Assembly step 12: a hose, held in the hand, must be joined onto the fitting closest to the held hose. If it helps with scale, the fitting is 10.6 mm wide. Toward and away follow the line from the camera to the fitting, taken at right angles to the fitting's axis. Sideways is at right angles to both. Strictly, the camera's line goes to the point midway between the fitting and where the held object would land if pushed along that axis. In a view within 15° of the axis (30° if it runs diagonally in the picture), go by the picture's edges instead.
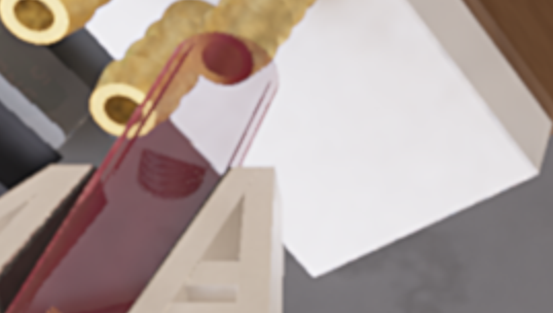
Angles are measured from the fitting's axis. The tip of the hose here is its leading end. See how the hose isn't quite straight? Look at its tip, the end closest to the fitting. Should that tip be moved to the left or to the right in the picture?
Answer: Right

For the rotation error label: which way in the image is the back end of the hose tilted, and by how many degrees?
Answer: Right, 6°

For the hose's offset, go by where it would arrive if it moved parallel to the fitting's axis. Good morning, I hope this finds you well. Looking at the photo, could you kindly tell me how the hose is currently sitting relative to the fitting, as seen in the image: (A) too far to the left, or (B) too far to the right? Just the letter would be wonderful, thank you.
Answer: B

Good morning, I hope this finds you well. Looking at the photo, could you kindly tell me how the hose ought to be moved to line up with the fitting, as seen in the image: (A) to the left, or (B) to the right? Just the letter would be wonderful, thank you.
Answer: A
